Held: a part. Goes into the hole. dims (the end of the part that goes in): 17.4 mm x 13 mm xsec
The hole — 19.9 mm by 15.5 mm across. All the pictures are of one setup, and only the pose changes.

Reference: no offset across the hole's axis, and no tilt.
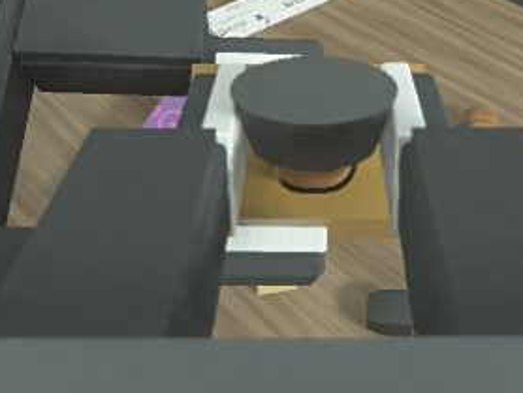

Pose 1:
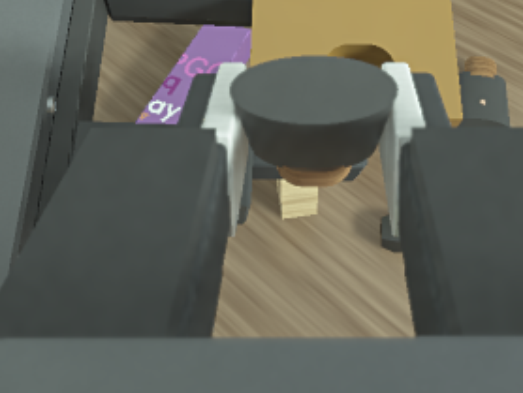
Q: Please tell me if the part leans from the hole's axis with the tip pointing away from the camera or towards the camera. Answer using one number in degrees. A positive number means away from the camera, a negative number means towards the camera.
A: -1.4
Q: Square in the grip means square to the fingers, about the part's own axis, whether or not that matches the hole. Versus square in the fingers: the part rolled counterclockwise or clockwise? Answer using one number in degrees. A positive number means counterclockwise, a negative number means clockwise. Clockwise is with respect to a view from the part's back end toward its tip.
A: 0.0
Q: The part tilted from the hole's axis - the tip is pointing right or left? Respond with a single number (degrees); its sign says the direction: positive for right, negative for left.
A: +1.7
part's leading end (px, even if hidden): (313, 158)
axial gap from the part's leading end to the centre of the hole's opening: 19.3 mm

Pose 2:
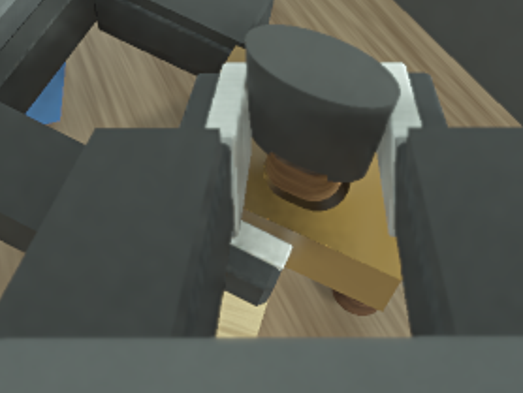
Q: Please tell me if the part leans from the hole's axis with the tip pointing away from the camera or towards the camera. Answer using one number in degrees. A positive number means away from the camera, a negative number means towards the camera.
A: 0.0
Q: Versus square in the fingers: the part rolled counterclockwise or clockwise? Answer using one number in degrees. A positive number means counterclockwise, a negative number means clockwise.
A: -22.8
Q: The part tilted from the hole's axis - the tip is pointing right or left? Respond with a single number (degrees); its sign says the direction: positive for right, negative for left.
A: 0.0
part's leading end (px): (303, 169)
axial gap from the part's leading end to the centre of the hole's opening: 0.6 mm

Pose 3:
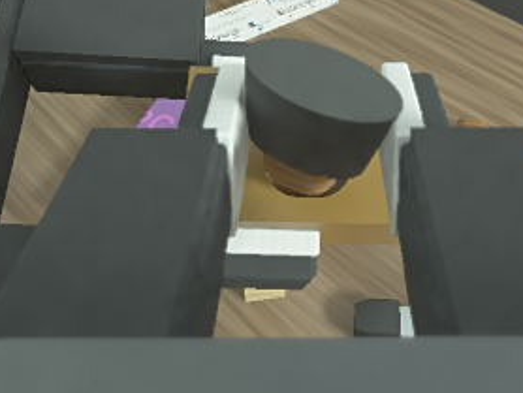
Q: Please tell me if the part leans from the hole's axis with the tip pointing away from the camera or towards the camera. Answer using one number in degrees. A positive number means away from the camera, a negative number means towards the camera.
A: -3.1
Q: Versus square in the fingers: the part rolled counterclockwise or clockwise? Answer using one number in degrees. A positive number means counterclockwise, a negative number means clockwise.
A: -19.7
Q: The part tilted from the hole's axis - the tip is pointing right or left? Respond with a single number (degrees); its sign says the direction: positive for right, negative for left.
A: -4.3
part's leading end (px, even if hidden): (301, 163)
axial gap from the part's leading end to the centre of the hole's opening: 2.7 mm

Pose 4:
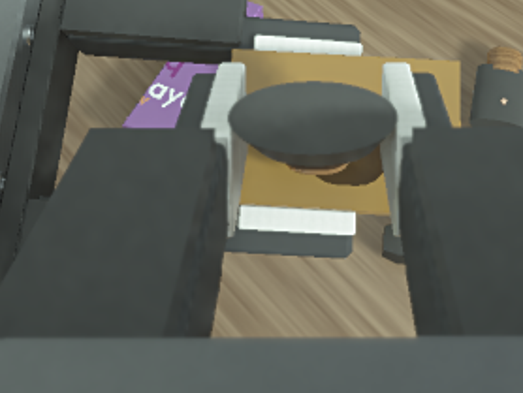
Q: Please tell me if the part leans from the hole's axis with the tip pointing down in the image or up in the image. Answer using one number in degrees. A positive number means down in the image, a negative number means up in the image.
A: -0.5
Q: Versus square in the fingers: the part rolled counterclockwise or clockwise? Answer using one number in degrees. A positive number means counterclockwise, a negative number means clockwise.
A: +0.1
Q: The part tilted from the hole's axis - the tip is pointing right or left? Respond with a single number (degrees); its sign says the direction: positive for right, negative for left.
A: +0.6
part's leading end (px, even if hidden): (316, 145)
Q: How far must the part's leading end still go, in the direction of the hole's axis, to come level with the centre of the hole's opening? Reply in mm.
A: Can't tell exactly when looking along the axis: probably 0 to 11 mm. A look from the side would settle it.
